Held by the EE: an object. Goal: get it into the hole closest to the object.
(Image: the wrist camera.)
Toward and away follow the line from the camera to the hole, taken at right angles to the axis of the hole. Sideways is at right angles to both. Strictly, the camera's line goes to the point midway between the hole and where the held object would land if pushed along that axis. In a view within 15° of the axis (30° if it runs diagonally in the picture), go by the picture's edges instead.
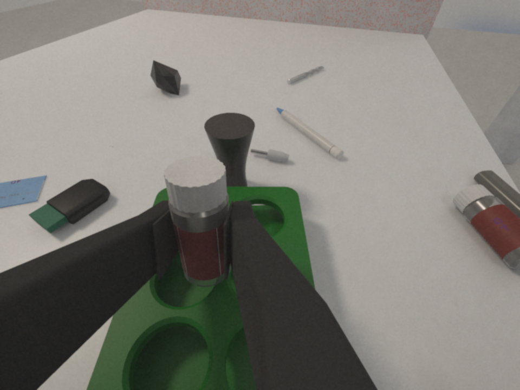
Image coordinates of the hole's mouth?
(185, 273)
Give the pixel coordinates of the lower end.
(208, 268)
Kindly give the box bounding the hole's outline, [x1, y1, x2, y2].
[153, 247, 217, 305]
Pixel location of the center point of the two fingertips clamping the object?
(206, 222)
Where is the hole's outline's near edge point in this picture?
(193, 302)
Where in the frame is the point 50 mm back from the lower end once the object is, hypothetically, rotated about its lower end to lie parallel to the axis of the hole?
(192, 205)
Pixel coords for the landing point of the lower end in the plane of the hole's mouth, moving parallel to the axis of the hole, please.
(209, 272)
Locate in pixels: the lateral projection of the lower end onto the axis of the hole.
(184, 269)
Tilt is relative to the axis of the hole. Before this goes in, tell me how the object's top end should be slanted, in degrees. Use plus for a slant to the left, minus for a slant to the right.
+5°
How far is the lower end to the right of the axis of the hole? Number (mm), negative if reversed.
+11.7
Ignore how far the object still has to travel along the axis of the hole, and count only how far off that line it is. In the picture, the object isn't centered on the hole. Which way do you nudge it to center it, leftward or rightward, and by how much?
Leftward, 11.7 mm
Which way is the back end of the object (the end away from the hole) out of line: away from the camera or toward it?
Away from the camera
